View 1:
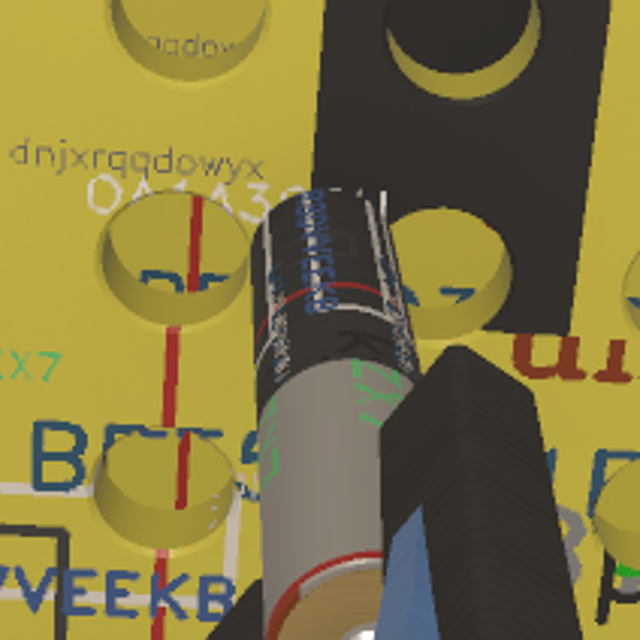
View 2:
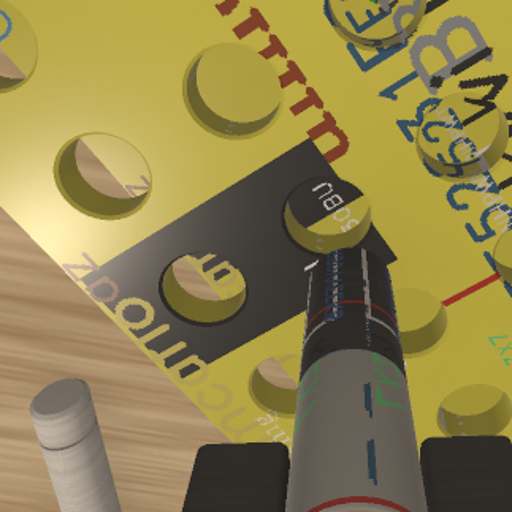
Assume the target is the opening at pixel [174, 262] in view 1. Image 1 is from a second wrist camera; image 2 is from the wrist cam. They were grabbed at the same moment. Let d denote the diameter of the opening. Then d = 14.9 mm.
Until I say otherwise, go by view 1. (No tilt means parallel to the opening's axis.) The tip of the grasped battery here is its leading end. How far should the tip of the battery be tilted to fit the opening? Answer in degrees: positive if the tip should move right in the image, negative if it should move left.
+4°
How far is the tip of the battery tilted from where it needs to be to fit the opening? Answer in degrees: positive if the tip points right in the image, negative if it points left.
-4°
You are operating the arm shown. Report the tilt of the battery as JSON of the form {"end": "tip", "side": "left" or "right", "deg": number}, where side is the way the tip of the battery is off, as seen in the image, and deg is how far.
{"end": "tip", "side": "left", "deg": 4}
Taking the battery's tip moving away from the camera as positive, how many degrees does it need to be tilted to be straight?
2°
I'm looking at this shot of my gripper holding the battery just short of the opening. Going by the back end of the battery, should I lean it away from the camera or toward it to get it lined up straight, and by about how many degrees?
Toward the camera, 2°
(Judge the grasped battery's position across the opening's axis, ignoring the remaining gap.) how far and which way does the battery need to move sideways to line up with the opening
14 mm left
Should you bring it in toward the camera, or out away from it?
Out away from it
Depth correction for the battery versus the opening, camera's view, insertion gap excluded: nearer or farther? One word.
farther
